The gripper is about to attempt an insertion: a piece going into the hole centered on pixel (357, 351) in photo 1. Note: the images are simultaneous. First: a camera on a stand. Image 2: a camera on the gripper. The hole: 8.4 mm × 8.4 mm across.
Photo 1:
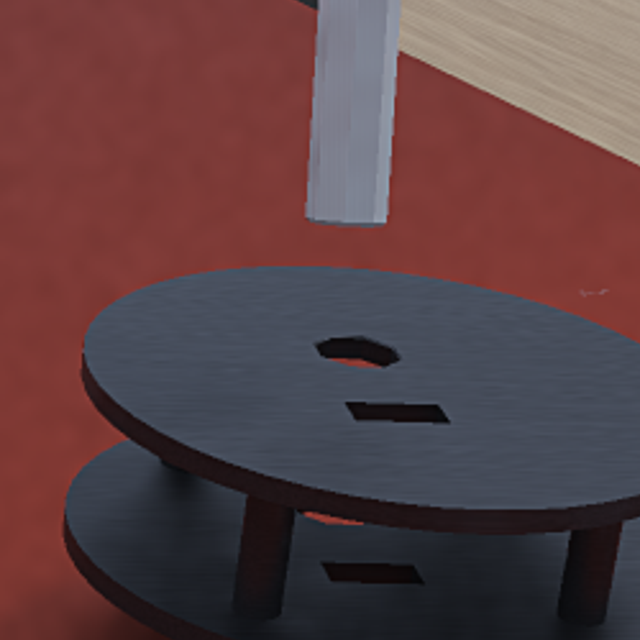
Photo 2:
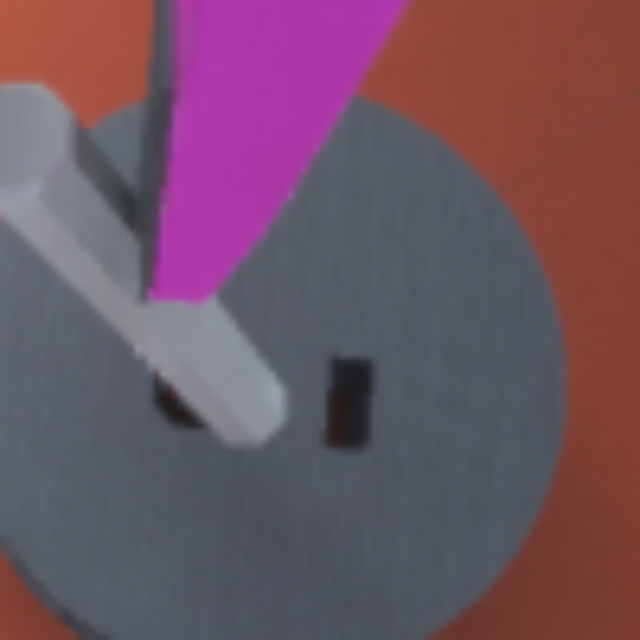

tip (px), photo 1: (345, 224)
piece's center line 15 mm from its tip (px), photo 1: (355, 75)
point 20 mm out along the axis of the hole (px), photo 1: (384, 168)
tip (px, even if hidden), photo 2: (246, 407)
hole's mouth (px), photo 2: (194, 388)
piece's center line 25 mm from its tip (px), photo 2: (194, 347)
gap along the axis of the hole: 15.4 mm
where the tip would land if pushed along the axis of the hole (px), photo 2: (232, 435)
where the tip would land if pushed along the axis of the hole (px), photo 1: (325, 365)
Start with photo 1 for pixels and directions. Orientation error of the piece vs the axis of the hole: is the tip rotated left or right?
right
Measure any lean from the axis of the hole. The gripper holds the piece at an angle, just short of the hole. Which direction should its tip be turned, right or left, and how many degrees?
Left, 5 degrees
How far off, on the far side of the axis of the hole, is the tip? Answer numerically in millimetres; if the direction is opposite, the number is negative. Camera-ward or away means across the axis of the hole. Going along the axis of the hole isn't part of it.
-5.6
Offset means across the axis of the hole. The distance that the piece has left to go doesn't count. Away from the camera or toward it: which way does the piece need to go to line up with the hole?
away
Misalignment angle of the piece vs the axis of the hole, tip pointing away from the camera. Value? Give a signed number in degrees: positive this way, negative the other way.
-15
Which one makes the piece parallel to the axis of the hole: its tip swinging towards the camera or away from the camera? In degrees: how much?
15° away
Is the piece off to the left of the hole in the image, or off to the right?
It's off to the left.
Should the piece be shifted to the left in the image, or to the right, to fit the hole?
It should be shifted to the right.
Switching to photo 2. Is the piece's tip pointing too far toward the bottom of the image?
Yes
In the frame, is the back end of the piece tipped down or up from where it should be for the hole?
up
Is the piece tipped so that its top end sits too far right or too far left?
left
